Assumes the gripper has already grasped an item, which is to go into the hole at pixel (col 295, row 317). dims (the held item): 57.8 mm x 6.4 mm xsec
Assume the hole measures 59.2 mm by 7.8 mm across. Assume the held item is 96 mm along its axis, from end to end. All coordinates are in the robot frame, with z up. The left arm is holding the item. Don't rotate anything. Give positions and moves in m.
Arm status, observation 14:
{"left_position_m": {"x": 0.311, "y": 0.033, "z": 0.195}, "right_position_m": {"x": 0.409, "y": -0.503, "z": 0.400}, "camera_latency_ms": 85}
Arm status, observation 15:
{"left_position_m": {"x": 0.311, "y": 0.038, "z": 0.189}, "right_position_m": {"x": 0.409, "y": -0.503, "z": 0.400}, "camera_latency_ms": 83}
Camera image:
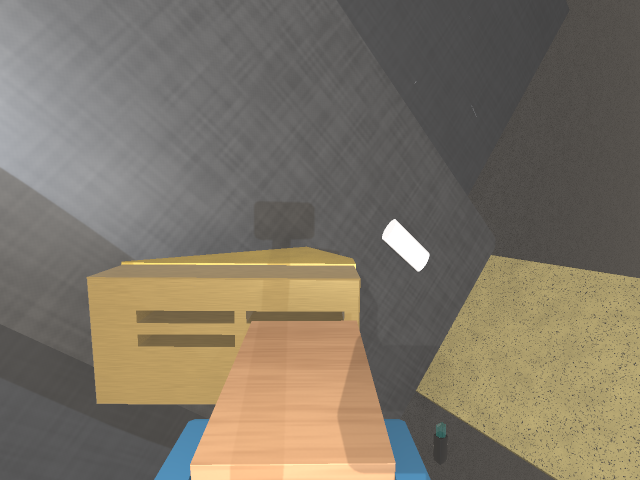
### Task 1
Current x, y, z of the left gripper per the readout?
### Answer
{"x": 0.311, "y": 0.038, "z": 0.189}

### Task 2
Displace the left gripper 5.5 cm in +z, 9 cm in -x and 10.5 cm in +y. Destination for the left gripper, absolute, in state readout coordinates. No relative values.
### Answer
{"x": 0.221, "y": 0.143, "z": 0.244}

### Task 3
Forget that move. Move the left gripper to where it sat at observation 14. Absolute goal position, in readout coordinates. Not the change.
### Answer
{"x": 0.311, "y": 0.033, "z": 0.195}
